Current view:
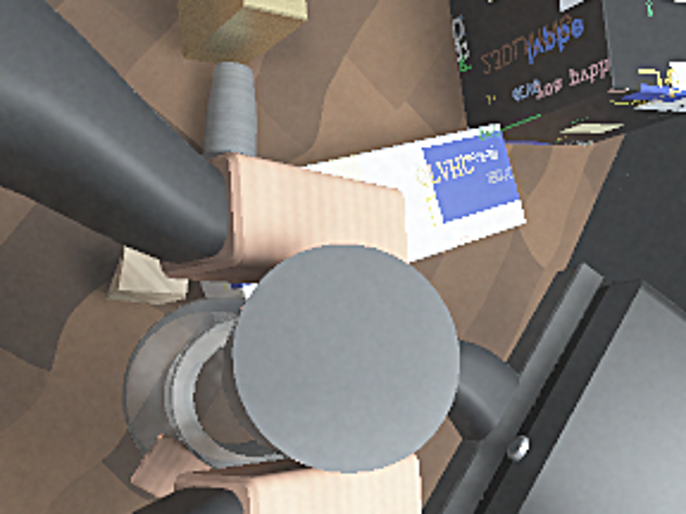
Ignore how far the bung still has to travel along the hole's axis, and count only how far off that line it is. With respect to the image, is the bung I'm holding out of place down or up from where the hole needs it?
up
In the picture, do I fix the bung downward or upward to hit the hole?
Fix it downward in the picture.
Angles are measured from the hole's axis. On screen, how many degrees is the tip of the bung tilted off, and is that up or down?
2.7°, down
